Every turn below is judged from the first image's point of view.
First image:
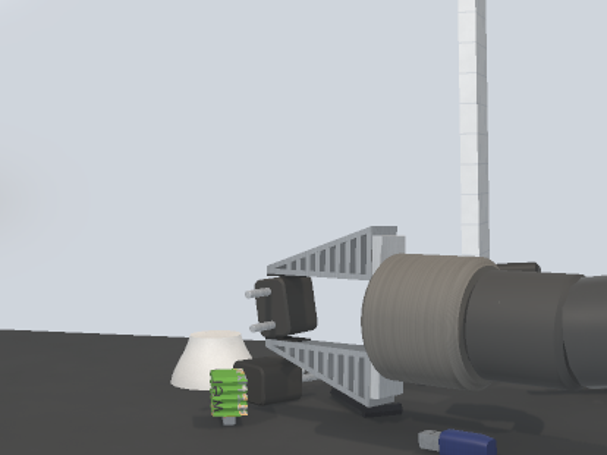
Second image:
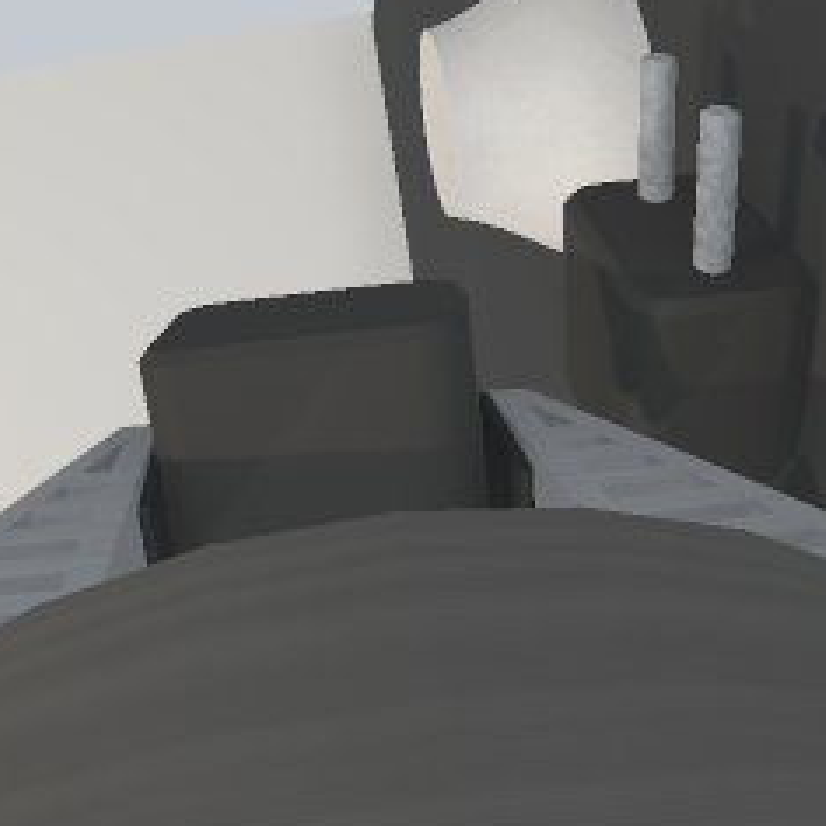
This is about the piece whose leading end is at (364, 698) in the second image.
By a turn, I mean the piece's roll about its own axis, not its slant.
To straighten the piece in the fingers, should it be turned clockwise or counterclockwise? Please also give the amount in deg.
9° clockwise
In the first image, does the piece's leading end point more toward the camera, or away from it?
toward
